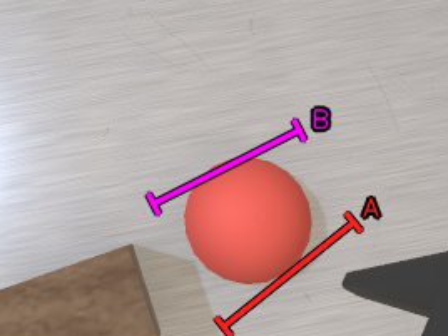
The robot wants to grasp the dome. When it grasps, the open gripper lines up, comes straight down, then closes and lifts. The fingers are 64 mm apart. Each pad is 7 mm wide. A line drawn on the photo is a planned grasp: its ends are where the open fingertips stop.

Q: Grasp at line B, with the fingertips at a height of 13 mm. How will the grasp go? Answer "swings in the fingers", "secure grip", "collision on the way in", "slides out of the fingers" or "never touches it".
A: slides out of the fingers
